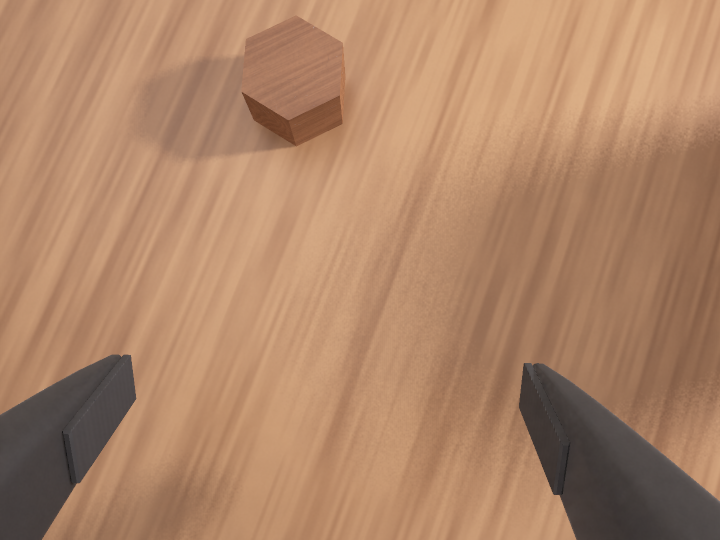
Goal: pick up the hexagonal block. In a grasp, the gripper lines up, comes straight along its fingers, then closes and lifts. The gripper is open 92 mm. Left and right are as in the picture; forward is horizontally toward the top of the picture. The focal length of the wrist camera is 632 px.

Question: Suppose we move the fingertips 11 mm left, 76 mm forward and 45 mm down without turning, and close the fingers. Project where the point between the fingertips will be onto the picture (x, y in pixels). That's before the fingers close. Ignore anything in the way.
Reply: (304, 146)

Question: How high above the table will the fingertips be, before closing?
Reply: 6 mm

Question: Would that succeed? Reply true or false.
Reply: false

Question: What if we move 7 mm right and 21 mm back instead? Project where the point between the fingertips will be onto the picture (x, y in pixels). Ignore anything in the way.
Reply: (354, 474)

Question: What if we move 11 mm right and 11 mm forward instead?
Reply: (370, 334)

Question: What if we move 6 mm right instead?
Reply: (353, 380)

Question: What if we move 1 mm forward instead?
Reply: (326, 376)
